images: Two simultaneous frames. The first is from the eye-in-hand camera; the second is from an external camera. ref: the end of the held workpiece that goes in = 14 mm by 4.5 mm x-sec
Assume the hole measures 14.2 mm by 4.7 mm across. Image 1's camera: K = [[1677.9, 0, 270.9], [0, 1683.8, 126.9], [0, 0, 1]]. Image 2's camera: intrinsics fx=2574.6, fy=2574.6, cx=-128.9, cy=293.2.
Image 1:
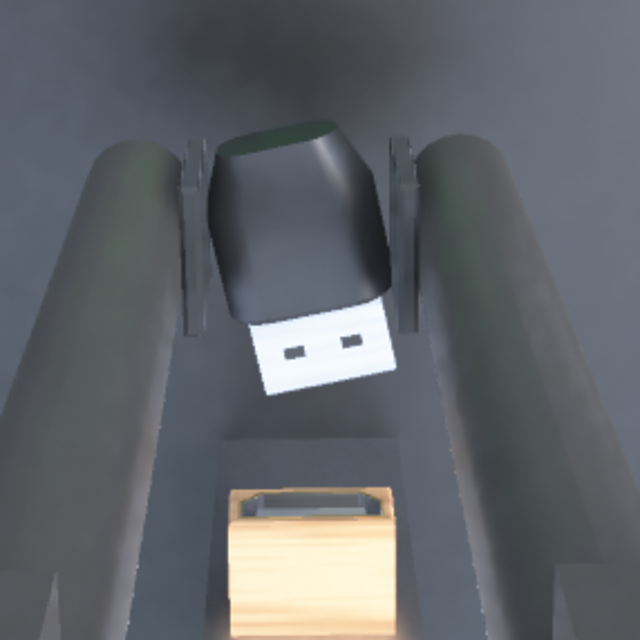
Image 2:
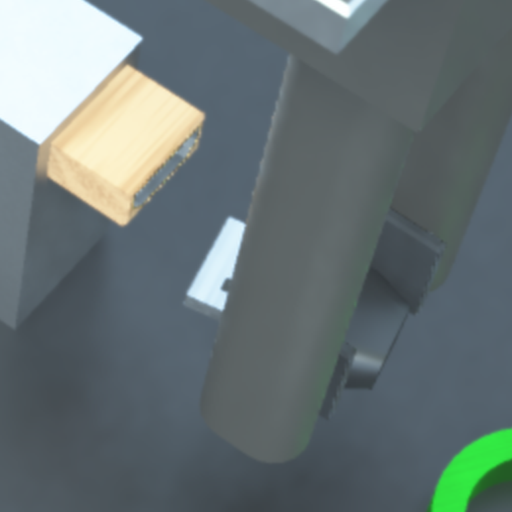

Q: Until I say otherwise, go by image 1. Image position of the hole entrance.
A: (310, 504)

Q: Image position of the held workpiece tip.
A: (331, 374)

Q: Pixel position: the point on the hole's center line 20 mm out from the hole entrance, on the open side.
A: (308, 324)

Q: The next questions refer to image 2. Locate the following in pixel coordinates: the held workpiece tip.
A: (205, 264)

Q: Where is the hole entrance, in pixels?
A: (165, 171)

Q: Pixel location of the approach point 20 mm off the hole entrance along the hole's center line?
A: (289, 252)

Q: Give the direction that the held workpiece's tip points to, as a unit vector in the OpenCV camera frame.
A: [-0.88, -0.41, 0.22]

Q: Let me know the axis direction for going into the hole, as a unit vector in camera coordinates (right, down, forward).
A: [-0.77, -0.55, 0.32]

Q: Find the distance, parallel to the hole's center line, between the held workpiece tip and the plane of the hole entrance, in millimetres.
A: 9.8 mm

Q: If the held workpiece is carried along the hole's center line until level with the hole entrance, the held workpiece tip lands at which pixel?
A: (145, 224)

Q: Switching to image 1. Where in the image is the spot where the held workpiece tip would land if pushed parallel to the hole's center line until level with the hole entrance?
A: (332, 457)

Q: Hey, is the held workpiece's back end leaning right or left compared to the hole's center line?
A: Left

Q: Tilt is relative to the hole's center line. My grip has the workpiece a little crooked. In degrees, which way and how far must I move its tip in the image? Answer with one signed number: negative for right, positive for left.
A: 12°

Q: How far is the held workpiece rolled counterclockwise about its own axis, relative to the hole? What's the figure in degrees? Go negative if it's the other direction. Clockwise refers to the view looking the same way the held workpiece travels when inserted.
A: 0

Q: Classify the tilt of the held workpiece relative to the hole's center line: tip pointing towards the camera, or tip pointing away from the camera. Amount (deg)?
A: Towards, 1 degree

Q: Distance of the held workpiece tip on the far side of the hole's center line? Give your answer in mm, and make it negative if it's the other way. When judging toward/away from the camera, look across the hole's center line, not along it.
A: 10.0
